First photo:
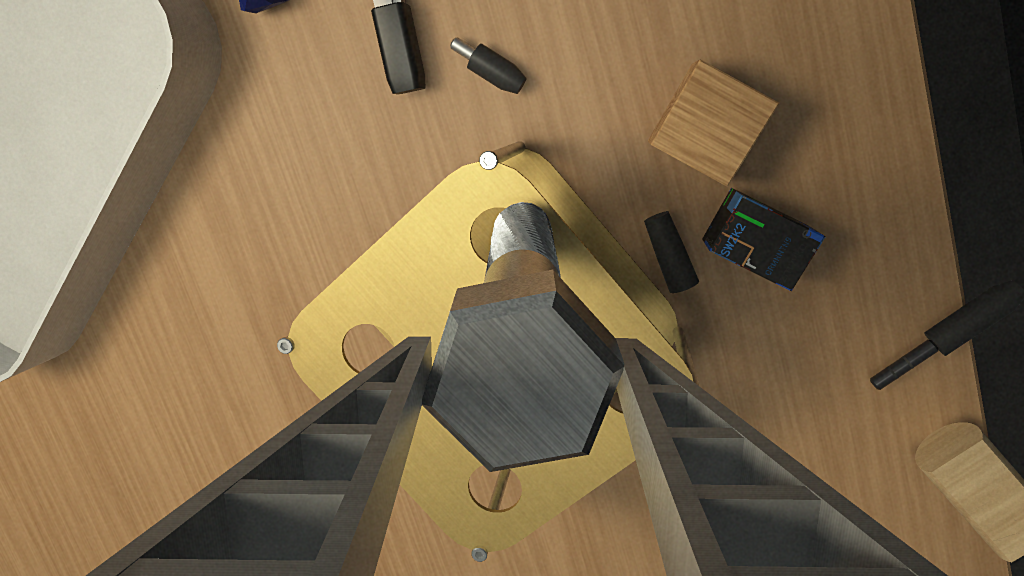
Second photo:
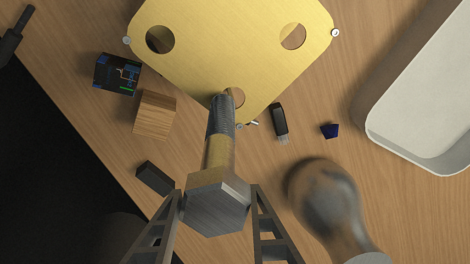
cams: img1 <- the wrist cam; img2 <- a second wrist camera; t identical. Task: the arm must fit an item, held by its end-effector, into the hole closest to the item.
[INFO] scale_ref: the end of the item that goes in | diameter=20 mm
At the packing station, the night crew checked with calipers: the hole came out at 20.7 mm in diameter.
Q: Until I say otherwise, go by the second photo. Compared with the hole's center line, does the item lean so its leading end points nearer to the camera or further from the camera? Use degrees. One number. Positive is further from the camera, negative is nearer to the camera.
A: 4
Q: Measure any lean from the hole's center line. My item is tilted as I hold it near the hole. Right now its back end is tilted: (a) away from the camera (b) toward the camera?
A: b
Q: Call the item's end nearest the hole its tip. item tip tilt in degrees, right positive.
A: 7
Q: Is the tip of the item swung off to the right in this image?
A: Yes.
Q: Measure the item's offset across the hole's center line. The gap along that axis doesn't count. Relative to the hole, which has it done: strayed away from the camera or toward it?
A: away
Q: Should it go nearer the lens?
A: Yes
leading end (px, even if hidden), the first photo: (522, 230)
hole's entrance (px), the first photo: (499, 237)
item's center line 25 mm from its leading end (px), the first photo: (522, 248)
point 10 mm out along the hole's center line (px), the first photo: (494, 242)
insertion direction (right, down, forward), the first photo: [0.14, -0.25, 0.96]
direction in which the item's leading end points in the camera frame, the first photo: [0.02, -0.30, 0.96]
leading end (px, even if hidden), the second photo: (222, 104)
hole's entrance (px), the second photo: (232, 98)
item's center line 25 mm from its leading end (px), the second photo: (221, 118)
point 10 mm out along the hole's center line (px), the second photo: (234, 103)
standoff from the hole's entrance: 2 mm
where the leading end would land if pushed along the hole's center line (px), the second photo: (222, 103)
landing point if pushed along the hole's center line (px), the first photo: (523, 229)
